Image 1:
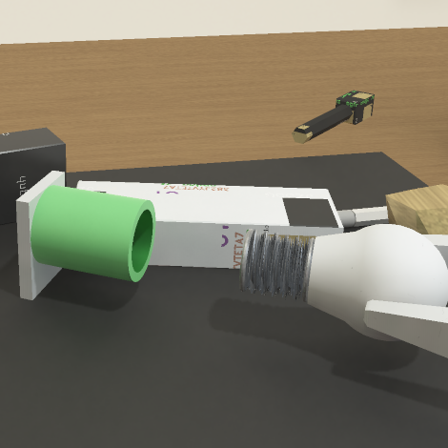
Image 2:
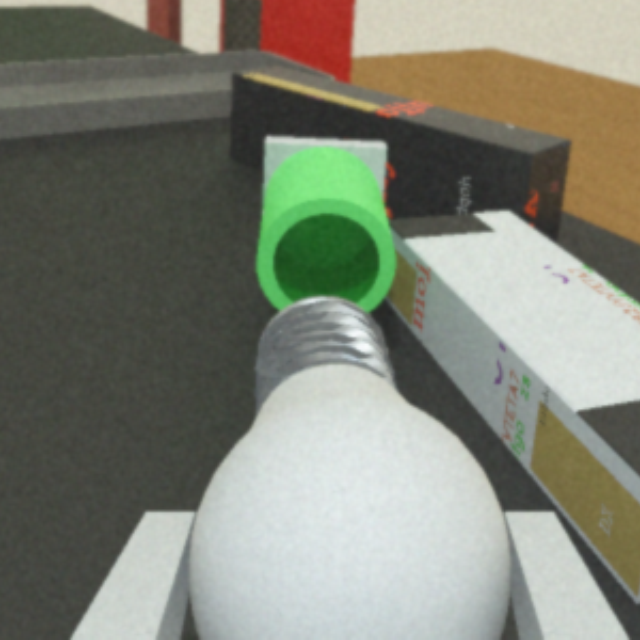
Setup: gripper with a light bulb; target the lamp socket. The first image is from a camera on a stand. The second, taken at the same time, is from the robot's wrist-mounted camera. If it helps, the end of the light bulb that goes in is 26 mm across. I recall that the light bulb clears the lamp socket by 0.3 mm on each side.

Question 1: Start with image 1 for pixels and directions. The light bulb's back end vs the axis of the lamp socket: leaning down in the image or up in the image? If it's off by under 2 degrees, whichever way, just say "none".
none
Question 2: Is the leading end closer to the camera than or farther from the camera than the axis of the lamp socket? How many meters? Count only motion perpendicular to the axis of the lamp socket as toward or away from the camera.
Closer, 0.0025 m
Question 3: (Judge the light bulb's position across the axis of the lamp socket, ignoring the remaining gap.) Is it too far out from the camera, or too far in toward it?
Too far in toward the camera, 2.5 mm.
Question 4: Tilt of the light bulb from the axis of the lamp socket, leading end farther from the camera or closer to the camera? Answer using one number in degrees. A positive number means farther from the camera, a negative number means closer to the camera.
-3
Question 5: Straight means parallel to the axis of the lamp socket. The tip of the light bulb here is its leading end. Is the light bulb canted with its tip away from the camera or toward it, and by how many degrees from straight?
Tip toward the camera, 3°
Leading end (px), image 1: [244, 259]
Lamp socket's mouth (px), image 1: [142, 240]
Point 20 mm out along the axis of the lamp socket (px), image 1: [188, 249]
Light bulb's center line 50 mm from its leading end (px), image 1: [376, 280]
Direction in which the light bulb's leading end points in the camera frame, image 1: [-0.95, -0.12, 0.29]
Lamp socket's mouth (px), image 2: [326, 263]
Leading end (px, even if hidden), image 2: [320, 351]
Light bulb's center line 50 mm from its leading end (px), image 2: [346, 537]
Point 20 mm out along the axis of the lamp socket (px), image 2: [328, 301]
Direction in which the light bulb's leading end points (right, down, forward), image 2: [-0.11, -0.27, 0.96]
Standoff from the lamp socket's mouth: 0.0436 m
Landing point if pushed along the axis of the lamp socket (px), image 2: [317, 259]
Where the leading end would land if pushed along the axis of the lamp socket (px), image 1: [140, 241]
